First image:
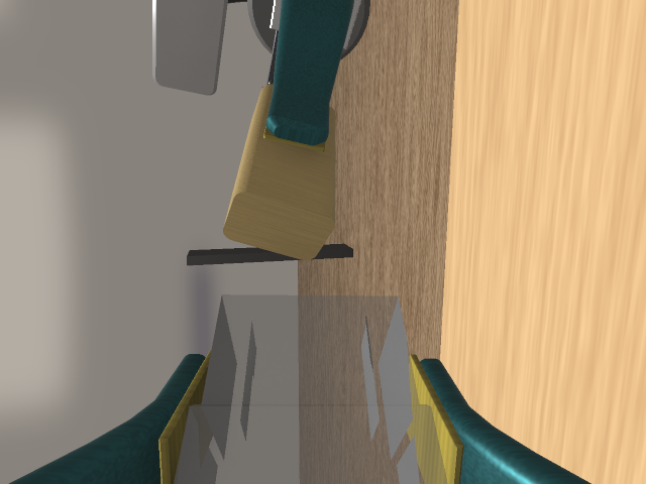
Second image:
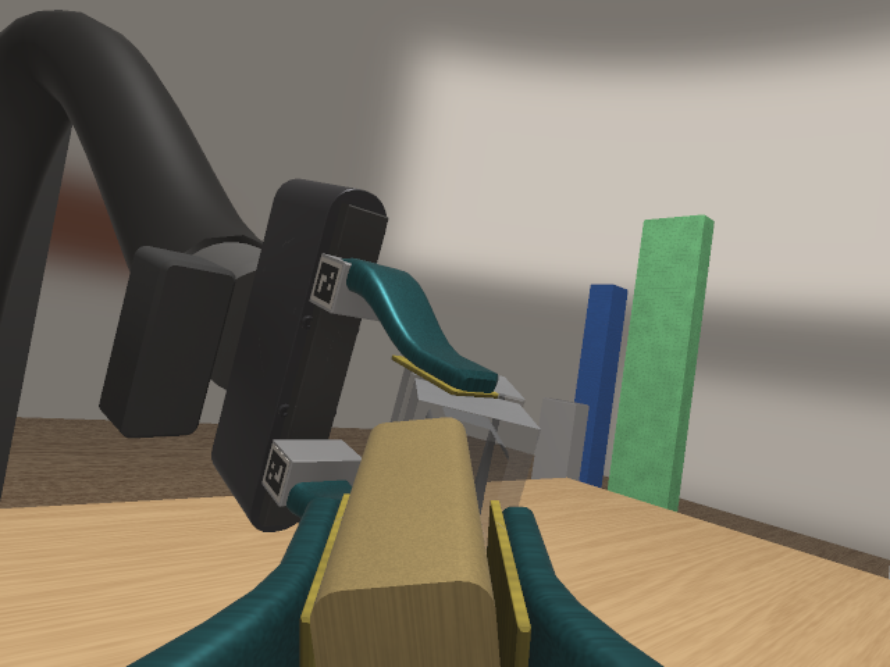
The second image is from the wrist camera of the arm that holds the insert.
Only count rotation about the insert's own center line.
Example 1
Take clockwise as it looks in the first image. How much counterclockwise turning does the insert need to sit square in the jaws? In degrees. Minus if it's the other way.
7.9
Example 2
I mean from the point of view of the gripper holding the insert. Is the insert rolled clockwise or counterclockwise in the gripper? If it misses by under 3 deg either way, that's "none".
Counterclockwise
